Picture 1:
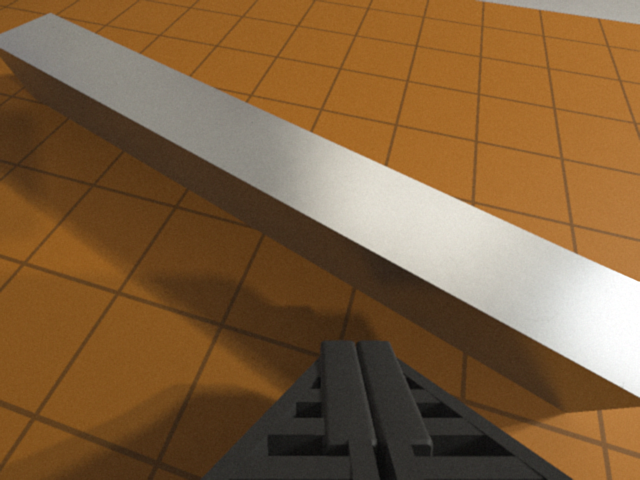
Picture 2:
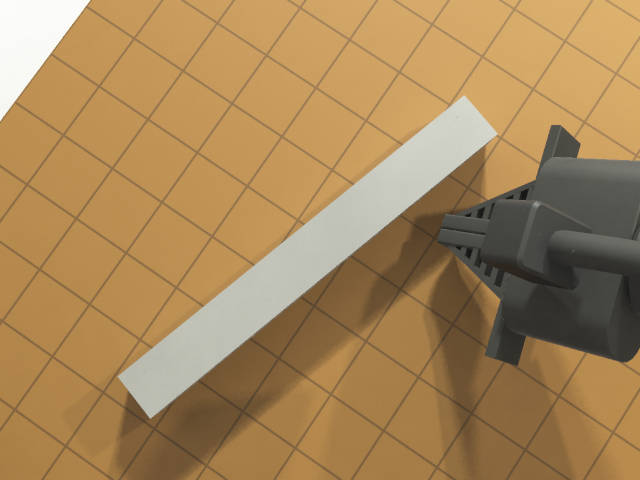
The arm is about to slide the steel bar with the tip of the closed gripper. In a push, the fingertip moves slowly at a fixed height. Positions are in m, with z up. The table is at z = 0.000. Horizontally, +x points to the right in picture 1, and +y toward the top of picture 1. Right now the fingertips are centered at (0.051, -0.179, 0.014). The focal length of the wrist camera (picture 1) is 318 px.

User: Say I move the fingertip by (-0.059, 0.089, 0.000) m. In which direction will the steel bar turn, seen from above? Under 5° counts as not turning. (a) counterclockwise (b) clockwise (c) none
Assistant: c

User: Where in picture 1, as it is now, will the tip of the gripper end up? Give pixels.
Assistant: (192, 127)
